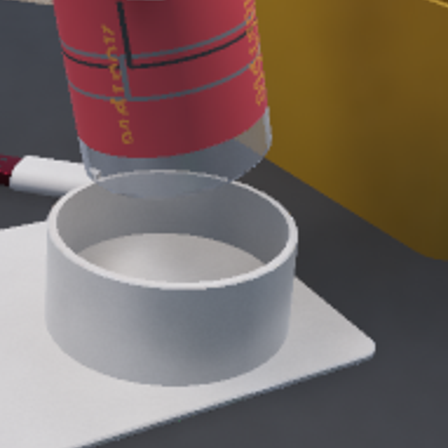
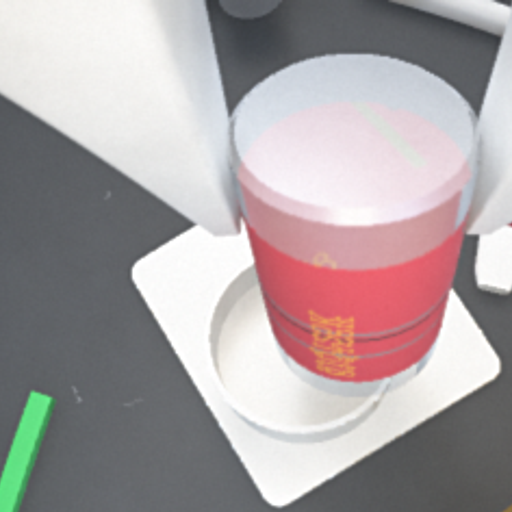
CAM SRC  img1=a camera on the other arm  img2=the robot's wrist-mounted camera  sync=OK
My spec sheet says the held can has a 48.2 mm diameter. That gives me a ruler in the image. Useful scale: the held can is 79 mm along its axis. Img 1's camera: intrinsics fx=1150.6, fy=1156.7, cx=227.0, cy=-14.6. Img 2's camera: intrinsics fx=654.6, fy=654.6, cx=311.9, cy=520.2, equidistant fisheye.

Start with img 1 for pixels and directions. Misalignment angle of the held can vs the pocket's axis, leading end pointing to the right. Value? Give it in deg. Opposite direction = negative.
12
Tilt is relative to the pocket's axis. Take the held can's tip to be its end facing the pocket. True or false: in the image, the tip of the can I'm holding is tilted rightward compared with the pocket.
True
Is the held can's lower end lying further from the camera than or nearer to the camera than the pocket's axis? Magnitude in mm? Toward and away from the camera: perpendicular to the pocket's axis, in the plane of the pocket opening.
Further, 16 mm
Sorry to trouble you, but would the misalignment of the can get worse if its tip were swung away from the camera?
Yes
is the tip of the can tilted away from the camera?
yes
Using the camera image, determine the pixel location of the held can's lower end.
(179, 155)
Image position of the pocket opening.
(173, 222)
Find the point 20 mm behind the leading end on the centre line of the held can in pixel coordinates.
(167, 83)
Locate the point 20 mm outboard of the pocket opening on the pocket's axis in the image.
(178, 146)
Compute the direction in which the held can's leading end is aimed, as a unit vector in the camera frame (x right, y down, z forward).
[0.13, 0.94, 0.31]
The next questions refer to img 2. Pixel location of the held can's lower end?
(356, 323)
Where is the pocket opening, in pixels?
(301, 334)
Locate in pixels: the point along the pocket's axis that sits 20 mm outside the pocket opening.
(299, 313)
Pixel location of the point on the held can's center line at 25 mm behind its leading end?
(355, 276)
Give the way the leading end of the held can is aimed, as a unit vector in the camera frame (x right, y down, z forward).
[0.06, 0.21, 0.97]
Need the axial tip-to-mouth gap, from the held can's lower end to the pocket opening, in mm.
11 mm
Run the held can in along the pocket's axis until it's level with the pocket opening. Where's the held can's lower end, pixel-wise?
(354, 334)
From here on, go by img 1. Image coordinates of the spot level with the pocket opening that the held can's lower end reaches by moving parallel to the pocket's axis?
(176, 193)
